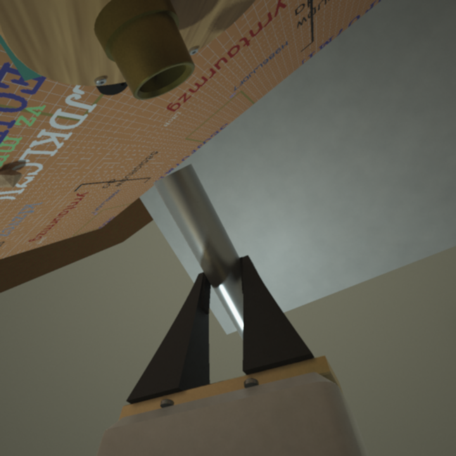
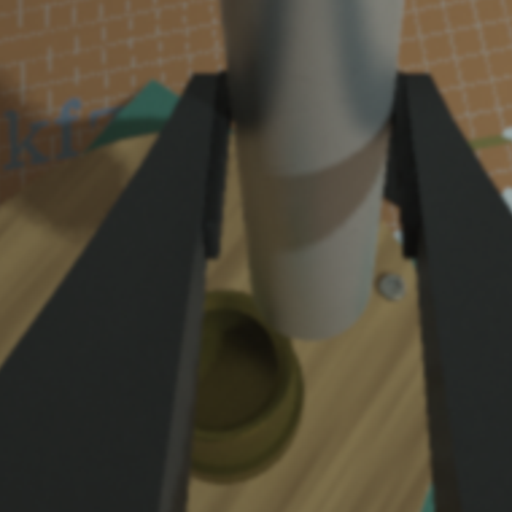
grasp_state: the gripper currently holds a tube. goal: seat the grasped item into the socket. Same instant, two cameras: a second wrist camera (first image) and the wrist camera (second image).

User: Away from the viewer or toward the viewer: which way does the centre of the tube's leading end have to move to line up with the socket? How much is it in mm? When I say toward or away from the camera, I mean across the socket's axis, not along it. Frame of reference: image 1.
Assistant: Toward, 8.8 mm
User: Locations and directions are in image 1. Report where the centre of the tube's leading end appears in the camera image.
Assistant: (172, 173)
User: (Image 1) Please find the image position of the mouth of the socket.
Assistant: (165, 82)
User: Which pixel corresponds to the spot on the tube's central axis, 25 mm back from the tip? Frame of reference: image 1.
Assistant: (193, 212)
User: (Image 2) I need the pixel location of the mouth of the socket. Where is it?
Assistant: (220, 361)
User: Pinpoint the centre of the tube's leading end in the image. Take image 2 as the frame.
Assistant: (311, 279)
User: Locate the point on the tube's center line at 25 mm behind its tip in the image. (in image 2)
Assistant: (311, 223)
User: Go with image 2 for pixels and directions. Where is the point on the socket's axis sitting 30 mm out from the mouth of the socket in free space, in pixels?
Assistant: (210, 311)
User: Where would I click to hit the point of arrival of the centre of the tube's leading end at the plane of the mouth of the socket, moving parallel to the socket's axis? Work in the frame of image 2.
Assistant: (310, 346)
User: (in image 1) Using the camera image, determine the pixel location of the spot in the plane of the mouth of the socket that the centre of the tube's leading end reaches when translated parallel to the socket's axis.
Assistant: (134, 104)
